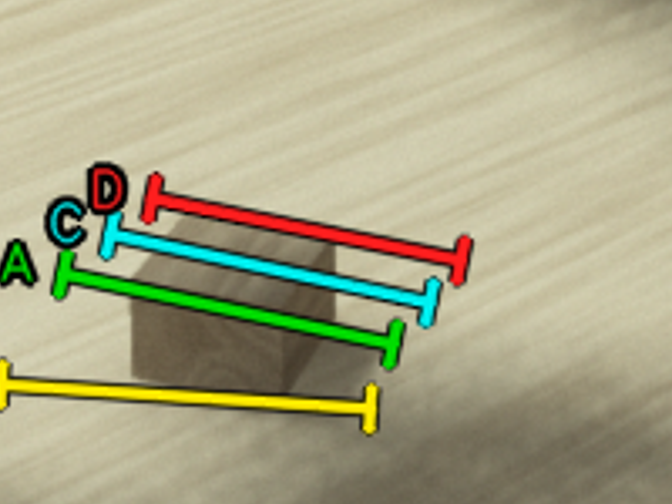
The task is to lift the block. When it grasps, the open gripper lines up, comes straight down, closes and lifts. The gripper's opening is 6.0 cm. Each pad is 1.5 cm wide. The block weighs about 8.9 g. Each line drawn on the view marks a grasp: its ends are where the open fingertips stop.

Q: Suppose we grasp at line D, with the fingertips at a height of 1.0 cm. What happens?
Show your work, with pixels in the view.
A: Open fingertips: (152, 198) and (460, 260)
Way in: clear.
Between the pads: nothing. They close 0.5 cm to the side of it.
Answer: The fingers miss it, and close on air.
